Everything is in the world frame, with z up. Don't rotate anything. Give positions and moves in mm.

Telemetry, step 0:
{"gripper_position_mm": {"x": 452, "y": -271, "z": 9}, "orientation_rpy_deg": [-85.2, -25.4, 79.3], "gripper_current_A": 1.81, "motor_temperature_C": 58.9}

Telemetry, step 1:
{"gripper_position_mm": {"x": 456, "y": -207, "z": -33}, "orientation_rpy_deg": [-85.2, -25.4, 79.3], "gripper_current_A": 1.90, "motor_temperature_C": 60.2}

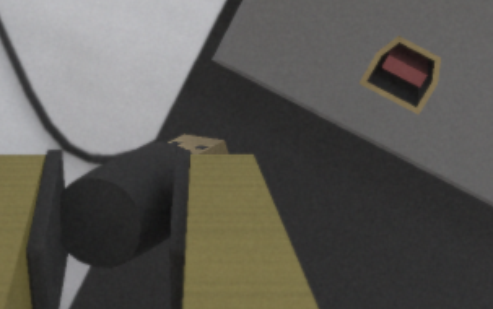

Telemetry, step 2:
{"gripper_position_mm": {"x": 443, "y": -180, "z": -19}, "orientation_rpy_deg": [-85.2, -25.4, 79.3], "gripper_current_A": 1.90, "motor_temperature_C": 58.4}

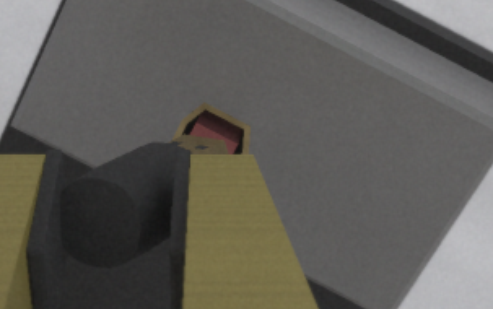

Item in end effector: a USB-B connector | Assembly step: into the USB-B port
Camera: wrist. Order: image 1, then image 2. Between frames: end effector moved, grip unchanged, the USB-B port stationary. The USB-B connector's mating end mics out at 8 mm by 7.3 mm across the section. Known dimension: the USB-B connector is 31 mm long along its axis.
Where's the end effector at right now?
{"x": 443, "y": -180, "z": -19}
